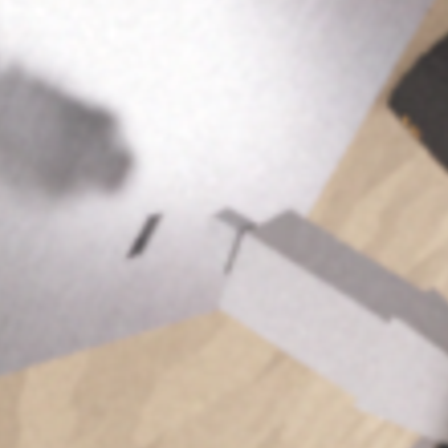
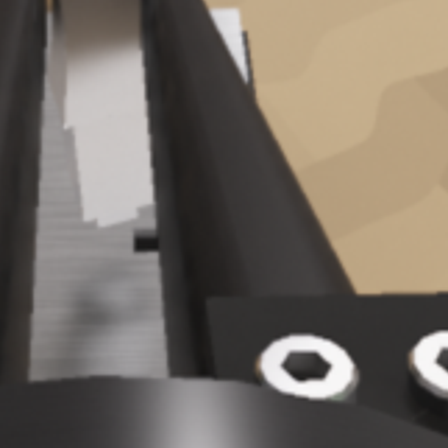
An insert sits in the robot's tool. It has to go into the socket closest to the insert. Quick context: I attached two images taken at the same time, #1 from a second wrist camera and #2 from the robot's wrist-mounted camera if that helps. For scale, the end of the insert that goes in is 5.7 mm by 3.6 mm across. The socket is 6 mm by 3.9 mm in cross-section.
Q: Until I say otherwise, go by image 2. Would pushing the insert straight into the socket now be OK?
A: Not yet. Tilt the insert's rear end 3° to the right, pivoting on its leading end. Turn it 15° clockwise, as seen from its rear end. Move the insert 5.7 mm to the right and 1.1 mm further from the camera. Then push it straight in.
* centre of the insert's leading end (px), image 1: [212, 229]
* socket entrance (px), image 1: [145, 235]
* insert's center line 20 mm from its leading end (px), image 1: [354, 320]
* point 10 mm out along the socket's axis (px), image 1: [209, 282]
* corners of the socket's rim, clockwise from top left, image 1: [148, 215], [165, 212], [143, 254], [126, 257]
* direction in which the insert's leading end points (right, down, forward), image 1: [-0.84, -0.52, 0.13]
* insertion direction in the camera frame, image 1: [-0.81, -0.57, 0.12]
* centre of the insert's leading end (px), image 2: [114, 213]
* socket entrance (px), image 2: [154, 240]
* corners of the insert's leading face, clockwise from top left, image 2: [91, 208], [130, 198], [137, 217], [98, 228]
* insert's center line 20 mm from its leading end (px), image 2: [105, 117]
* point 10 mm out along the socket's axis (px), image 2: [155, 196]
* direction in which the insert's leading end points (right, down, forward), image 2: [0.05, 0.78, 0.63]
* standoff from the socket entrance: 7.4 mm
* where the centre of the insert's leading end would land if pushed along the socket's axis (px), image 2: [114, 245]
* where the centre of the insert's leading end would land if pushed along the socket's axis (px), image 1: [164, 194]
